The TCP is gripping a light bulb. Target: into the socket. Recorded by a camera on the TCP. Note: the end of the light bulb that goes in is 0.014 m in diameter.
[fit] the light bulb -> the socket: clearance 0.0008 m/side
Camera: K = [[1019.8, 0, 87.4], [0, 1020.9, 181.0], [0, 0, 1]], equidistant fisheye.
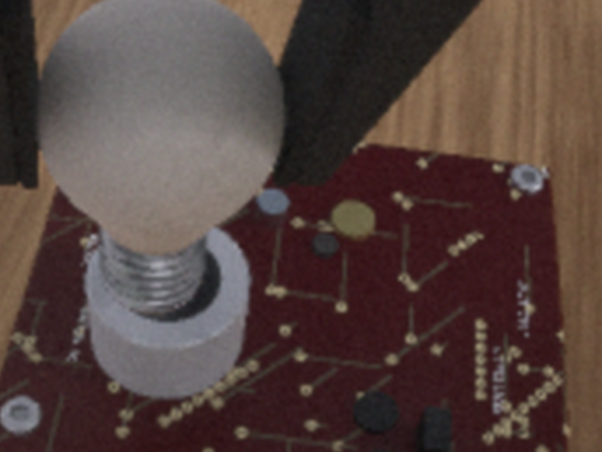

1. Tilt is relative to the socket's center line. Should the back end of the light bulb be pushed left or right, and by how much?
Left, 2°
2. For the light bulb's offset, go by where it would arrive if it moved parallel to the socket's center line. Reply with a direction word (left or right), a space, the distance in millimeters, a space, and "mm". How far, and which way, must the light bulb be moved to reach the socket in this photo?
right 2.2 mm
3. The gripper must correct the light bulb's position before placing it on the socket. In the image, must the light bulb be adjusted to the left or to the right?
To the right
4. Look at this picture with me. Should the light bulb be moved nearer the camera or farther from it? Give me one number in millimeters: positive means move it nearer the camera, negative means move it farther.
-5.9 mm
